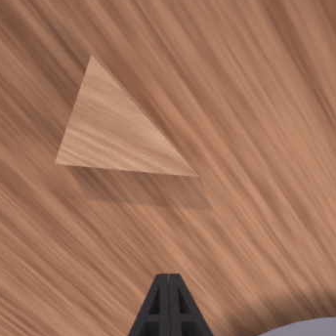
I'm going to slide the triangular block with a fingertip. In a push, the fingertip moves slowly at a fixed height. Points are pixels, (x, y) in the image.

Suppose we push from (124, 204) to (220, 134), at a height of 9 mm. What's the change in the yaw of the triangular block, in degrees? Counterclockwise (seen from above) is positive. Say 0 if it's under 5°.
28
